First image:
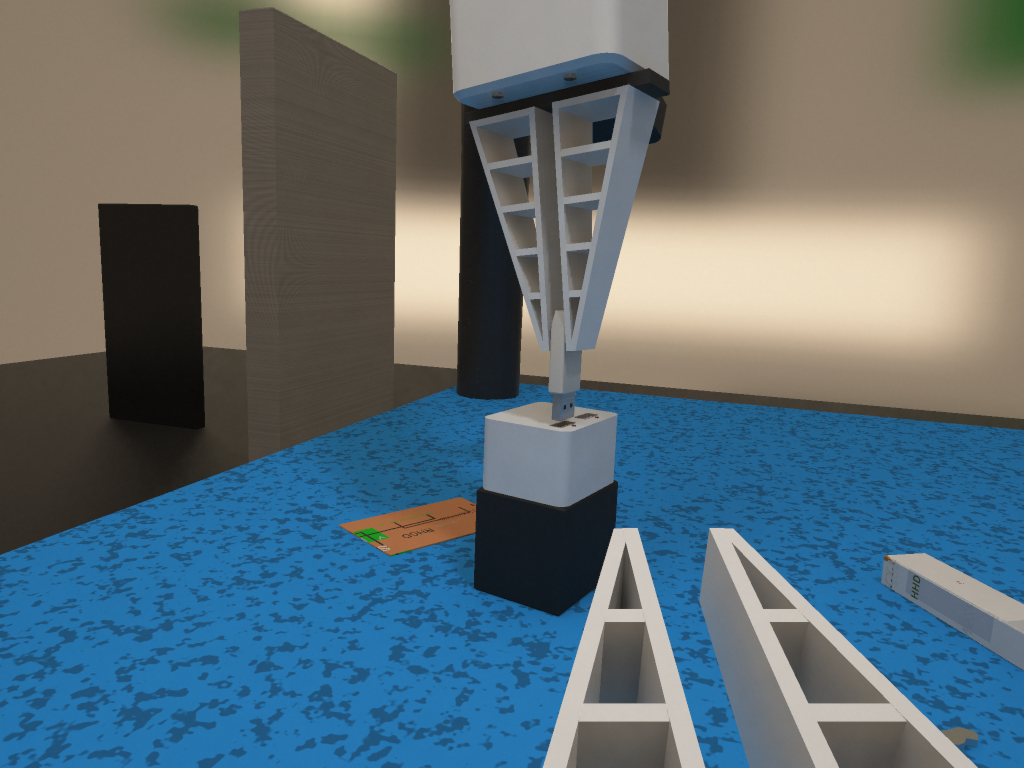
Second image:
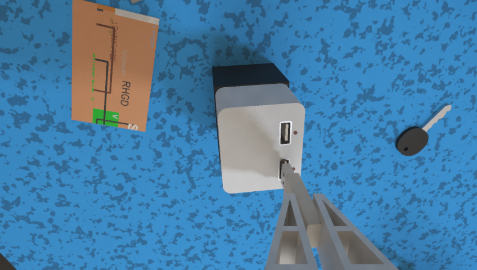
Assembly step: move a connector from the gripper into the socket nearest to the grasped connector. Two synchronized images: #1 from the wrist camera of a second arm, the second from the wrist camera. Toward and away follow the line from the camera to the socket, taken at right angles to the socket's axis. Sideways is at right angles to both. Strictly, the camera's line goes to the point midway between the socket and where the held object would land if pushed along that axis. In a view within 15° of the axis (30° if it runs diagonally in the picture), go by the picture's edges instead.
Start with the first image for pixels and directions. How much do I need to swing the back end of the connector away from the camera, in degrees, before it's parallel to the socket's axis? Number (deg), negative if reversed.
0.0

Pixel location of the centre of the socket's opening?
[562, 424]

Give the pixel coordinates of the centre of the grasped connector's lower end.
[562, 418]

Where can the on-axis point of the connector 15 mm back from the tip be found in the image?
[564, 384]

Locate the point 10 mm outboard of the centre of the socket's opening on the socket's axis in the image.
[563, 401]

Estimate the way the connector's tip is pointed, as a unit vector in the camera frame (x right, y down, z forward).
[-0.04, 0.99, 0.16]

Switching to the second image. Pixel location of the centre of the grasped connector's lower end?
[285, 172]

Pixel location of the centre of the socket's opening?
[283, 169]

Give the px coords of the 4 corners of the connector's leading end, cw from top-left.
[281, 163], [289, 163], [288, 181], [280, 181]

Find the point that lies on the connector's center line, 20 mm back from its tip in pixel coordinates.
[295, 195]

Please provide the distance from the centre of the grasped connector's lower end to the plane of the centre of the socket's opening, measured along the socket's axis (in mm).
2.6

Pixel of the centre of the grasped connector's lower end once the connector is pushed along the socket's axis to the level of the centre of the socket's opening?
[283, 169]

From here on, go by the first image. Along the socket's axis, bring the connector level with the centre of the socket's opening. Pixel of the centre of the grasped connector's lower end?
[562, 424]
